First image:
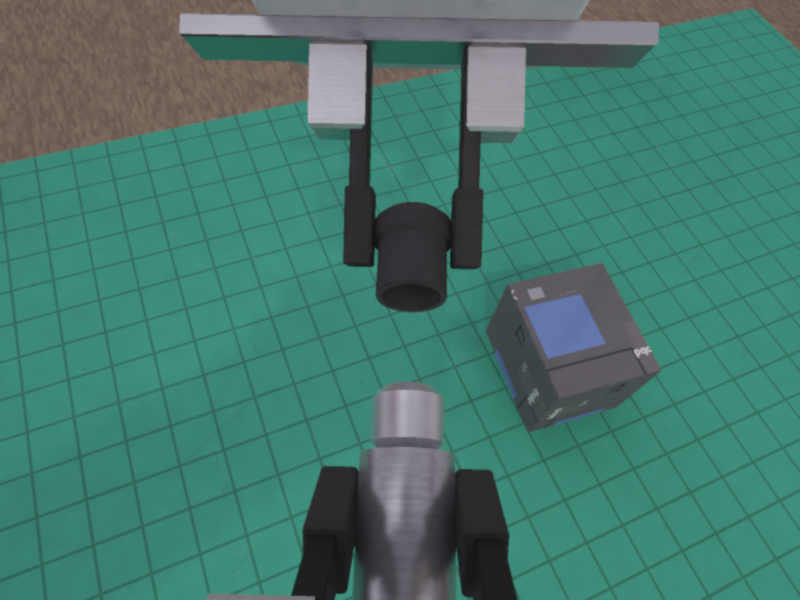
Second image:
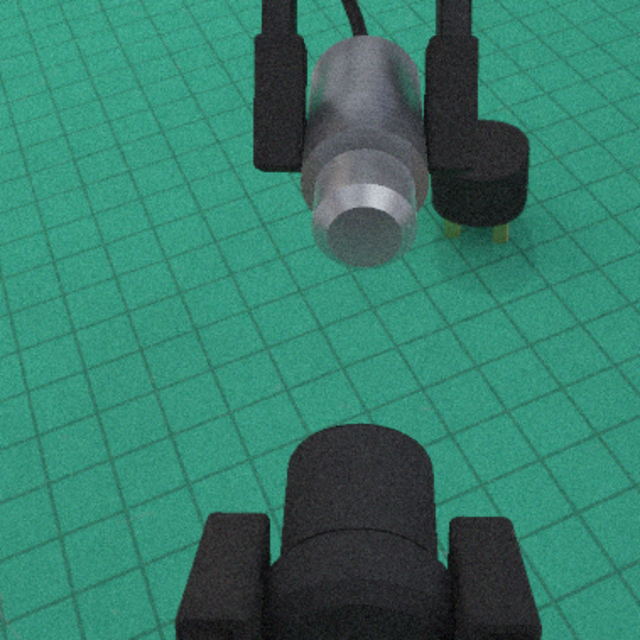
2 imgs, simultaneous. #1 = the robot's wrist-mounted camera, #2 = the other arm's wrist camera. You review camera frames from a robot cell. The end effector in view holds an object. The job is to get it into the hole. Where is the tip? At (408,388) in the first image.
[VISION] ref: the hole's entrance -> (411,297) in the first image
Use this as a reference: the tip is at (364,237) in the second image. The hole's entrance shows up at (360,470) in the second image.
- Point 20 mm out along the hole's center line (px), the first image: (409,370)
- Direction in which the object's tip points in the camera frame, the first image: [0.02, -0.92, 0.38]
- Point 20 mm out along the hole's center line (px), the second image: (361,357)
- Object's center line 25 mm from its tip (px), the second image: (365,147)
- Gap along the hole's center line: 2.9 cm
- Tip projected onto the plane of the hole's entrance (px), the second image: (362,391)
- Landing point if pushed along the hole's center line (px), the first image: (411,270)
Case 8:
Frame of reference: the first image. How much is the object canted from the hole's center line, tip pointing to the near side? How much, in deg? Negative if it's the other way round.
3
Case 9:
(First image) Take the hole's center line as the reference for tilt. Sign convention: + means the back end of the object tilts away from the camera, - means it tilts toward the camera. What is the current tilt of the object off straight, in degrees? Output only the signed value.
+3
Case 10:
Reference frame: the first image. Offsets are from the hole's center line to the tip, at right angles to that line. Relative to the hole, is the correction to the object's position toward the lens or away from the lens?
Away from the lens
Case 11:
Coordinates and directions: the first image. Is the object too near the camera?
Yes
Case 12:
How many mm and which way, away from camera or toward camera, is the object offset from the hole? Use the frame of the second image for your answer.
15 mm toward the camera.
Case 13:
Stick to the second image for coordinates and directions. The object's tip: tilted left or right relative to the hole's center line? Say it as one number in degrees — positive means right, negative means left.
0
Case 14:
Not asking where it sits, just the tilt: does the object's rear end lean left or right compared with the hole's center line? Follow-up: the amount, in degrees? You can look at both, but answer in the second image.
0°
